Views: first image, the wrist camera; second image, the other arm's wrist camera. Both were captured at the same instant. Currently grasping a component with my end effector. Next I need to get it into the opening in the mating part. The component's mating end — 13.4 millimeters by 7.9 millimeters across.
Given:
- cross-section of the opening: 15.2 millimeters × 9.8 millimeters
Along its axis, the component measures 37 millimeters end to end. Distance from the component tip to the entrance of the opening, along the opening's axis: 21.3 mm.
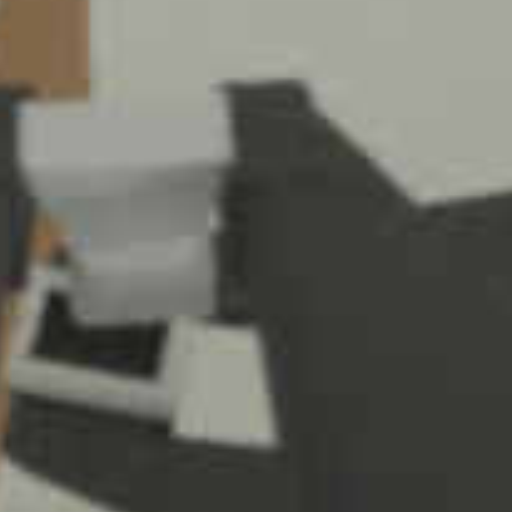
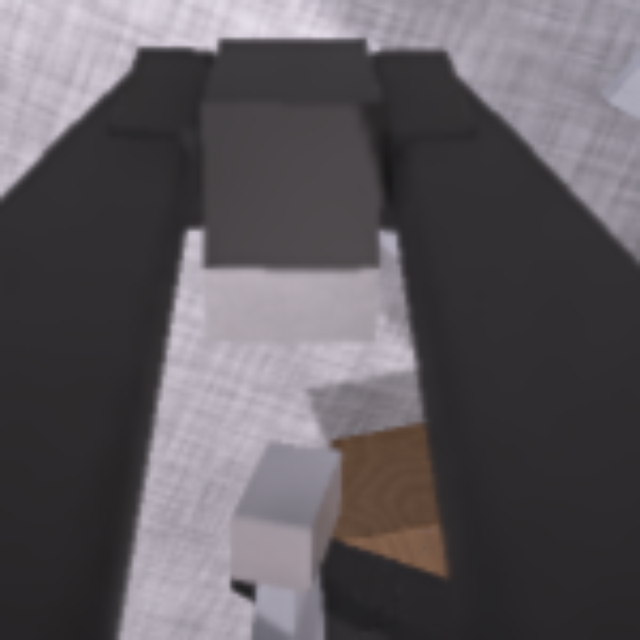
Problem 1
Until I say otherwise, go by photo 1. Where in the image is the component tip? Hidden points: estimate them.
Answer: (143, 288)
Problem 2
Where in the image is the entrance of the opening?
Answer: (101, 334)
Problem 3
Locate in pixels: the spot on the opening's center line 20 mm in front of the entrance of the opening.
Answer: (95, 283)
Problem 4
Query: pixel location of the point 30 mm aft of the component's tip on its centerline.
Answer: (128, 170)
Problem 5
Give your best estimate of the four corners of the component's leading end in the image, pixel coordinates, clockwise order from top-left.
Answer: (79, 258), (203, 251), (209, 317), (81, 325)
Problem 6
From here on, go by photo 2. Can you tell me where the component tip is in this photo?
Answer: (289, 482)
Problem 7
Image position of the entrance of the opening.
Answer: (290, 292)
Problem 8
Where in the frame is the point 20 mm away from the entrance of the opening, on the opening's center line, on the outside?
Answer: (289, 445)
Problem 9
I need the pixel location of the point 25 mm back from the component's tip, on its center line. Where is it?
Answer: (286, 624)
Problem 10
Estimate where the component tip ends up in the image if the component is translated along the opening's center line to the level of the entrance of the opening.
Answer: (290, 317)
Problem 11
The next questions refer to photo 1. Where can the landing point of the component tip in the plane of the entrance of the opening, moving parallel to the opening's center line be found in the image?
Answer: (143, 341)
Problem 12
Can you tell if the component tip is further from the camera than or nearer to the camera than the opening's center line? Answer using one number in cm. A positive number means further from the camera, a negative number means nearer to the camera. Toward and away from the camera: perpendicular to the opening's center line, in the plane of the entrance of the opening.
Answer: -0.12
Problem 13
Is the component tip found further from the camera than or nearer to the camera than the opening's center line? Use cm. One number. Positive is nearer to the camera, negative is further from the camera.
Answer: 0.12
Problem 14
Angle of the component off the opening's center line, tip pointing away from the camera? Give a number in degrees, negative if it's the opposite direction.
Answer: -1
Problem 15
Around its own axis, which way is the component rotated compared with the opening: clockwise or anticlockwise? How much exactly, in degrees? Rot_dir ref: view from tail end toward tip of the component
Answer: anticlockwise, 14 deg
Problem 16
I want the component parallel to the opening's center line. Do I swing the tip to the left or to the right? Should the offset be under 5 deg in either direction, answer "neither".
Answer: neither
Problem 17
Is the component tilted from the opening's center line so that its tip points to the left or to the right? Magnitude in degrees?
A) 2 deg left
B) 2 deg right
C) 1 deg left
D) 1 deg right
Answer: B
